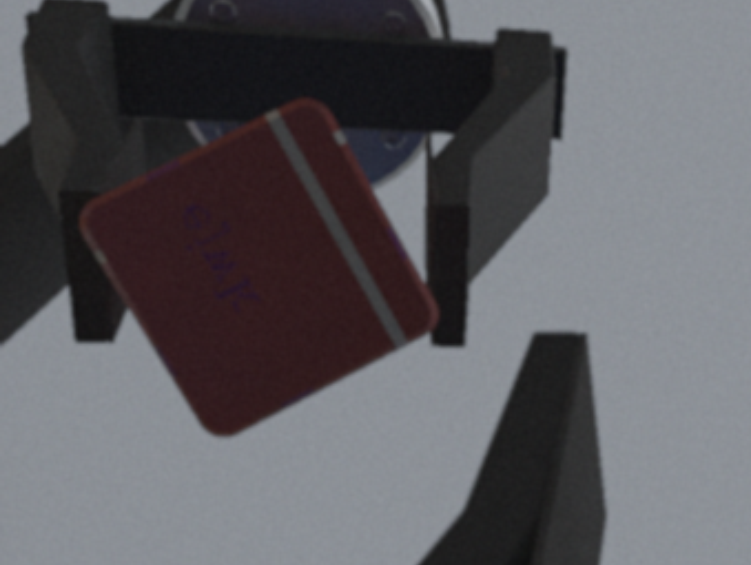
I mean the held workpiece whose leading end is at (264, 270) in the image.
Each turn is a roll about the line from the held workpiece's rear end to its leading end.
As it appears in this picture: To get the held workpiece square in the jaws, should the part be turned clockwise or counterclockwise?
Clockwise
